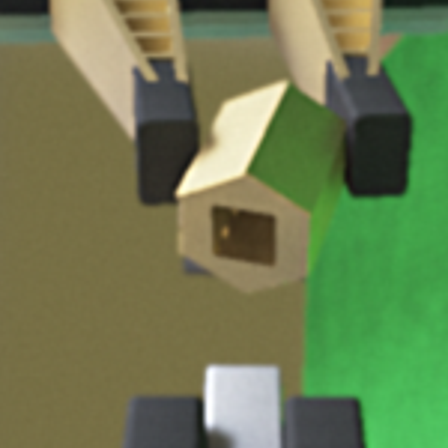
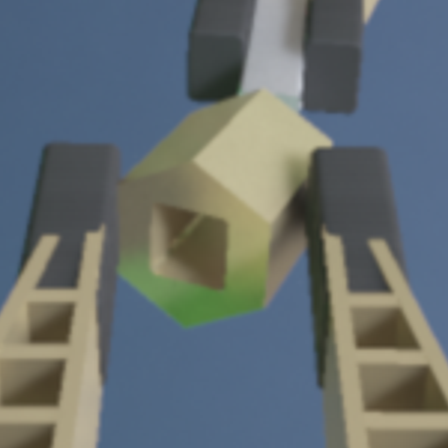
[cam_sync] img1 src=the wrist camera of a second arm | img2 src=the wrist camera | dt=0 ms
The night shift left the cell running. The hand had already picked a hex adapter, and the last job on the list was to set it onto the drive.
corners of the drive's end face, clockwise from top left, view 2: [239, 91], [299, 95], [296, 146], [236, 141]
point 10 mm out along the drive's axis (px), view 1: [244, 352]
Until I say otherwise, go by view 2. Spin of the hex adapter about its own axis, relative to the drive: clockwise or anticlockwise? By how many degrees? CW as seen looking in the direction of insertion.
anticlockwise, 1 degree
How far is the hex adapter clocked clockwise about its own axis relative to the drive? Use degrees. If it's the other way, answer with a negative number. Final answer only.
-1
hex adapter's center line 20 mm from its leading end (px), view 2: [203, 230]
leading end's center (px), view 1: [243, 236]
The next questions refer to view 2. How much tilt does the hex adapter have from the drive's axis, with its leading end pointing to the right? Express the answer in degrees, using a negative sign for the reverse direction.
+17
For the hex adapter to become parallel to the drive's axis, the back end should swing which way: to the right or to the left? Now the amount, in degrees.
right, 17 degrees
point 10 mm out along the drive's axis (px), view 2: [263, 155]
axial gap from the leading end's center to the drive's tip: 26 mm
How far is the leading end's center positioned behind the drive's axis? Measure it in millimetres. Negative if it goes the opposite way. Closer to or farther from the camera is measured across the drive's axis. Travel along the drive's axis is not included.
-10
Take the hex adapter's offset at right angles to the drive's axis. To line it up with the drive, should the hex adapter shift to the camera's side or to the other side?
the other side
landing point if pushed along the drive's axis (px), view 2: [271, 67]
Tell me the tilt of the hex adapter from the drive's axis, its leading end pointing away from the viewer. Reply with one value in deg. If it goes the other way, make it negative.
+8
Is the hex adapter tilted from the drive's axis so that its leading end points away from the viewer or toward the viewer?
away
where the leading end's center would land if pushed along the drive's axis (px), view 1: [243, 337]
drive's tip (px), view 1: [244, 396]
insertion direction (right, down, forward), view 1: [0.00, 0.55, -0.83]
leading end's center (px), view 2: [259, 164]
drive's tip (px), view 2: [267, 118]
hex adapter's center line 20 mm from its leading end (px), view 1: [279, 159]
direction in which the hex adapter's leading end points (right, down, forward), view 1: [-0.28, 0.65, -0.71]
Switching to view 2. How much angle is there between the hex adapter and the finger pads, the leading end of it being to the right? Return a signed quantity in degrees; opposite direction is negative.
+22
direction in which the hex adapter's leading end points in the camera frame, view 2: [0.38, -0.33, 0.86]
